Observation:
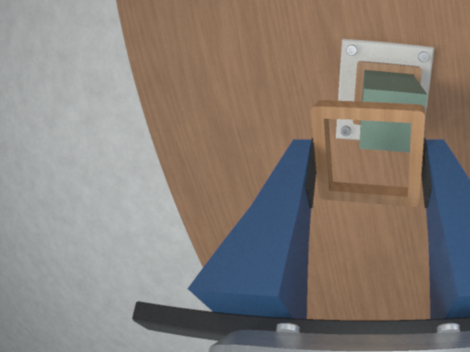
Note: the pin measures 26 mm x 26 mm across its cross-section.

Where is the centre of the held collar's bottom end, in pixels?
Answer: [370, 150]

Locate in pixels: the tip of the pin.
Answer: [392, 122]

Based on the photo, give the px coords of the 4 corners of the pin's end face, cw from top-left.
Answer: [364, 88], [427, 94], [419, 153], [359, 148]

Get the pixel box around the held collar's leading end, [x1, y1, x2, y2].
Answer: [315, 99, 425, 197]

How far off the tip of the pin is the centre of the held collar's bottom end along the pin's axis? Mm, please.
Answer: 33.8 mm

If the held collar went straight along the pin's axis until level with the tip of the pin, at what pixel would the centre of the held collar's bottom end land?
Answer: [369, 121]

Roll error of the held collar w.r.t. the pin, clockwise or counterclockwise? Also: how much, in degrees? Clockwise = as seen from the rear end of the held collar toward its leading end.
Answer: 4.9 degrees counterclockwise

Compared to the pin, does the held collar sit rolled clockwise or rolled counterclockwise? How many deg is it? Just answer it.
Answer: 4.9 degrees counterclockwise

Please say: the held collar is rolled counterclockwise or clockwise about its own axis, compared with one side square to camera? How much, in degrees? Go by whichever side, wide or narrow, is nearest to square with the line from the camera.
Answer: 15.7 degrees counterclockwise

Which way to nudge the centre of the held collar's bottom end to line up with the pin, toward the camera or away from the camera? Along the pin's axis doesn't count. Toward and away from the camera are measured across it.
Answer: away

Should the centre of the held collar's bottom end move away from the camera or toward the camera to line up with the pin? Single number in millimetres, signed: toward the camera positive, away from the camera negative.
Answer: -1.6

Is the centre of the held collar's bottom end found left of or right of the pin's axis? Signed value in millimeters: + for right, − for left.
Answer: -9.6

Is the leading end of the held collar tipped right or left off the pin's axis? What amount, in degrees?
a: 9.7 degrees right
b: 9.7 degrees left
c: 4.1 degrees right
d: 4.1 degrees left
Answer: a

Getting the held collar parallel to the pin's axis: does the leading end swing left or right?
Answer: left

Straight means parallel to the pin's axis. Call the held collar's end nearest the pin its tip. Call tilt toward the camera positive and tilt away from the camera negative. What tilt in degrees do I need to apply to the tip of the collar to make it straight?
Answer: -5.9°
